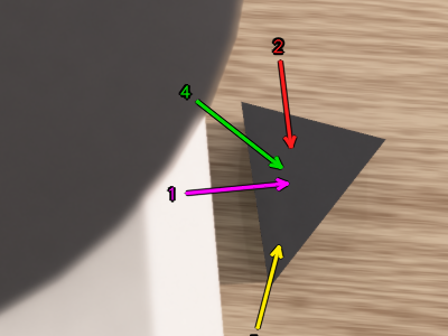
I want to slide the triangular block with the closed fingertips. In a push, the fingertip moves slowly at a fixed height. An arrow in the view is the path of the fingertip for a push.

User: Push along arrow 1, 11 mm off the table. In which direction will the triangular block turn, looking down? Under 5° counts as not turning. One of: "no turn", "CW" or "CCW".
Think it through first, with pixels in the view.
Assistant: The push goes from (187, 193) to (286, 183).
In the view, it goes mostly right.
The center of mass is at (296, 180).
The push's line passes through the center of mass.
Pushing right, through the center of mass, slides it with almost no turn.
Answer: no turn
